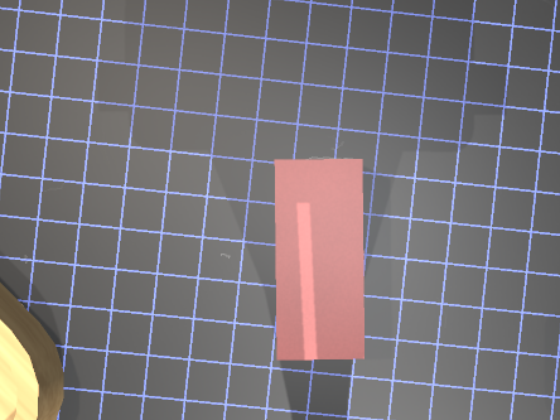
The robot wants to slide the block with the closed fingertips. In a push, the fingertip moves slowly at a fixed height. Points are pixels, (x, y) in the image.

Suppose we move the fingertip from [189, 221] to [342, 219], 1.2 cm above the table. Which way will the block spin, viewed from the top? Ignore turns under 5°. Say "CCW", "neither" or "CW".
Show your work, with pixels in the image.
In the image, it goes mostly right.
The center of mass is at [322, 256].
The push's line passes above the center of mass.
Pushing right, above the center of mass, turns it clockwise.
Answer: CW
